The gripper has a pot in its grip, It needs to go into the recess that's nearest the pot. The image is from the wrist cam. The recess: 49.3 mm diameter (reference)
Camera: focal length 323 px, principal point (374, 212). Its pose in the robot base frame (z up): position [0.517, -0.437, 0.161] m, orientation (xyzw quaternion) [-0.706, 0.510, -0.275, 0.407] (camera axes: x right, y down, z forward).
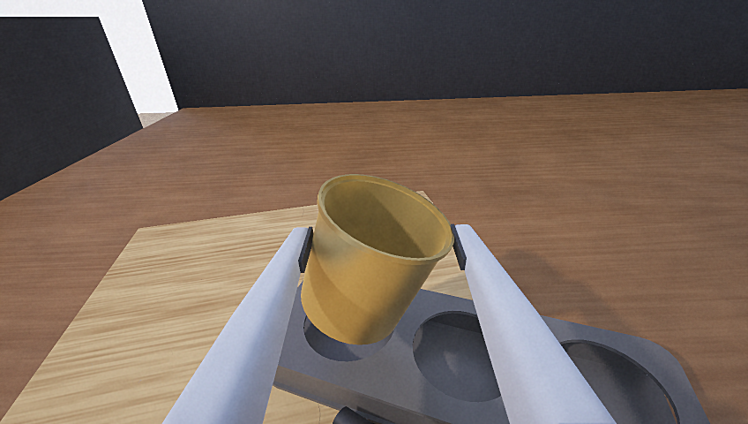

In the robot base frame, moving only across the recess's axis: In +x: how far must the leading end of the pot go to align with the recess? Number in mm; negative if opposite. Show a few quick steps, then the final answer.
Move right ≈ -1.7 mm, along [0.45, -0.89, 0.00]
Move away from the camera ≈ 16.1 mm, along [0.89, 0.45, 0.00]
x: -1.7 × 0.45 + 16.1 × 0.89 = 13.6 mm
Answer: 13.6
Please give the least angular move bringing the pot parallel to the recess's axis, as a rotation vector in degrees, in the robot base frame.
[-19, -6, 0]
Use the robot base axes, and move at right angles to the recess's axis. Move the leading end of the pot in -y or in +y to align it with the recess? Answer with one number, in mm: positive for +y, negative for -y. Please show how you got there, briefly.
Move right ≈ -1.7 mm, along [0.45, -0.89, 0.00]
Move away from the camera ≈ 16.1 mm, along [0.89, 0.45, 0.00]
y: -1.7 × -0.89 + 16.1 × 0.45 = 8.8 mm
Answer: 8.8
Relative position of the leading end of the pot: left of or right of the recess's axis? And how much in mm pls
Right, 1.7 mm
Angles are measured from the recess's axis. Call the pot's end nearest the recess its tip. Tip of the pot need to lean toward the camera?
Yes
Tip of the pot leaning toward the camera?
No
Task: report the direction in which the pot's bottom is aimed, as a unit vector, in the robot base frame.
[-0.10, 0.33, -0.94]
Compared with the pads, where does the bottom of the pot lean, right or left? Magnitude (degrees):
Left, 20 degrees
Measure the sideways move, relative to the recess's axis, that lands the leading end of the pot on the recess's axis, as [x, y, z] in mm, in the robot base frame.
[13.6, 8.7, 0.0]
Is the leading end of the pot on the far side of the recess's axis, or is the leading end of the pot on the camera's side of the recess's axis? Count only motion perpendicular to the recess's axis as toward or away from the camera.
Camera's side
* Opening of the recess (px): (349, 319)
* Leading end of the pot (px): (351, 299)
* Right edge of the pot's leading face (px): (397, 304)
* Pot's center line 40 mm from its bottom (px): (380, 229)
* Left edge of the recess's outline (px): (303, 325)
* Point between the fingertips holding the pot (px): (381, 230)
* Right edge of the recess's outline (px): (394, 314)
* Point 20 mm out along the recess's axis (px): (347, 292)
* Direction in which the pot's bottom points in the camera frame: [-0.31, 0.81, 0.50]
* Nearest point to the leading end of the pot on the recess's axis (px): (345, 275)
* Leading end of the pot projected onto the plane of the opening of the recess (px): (355, 345)
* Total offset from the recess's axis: 16.1 mm
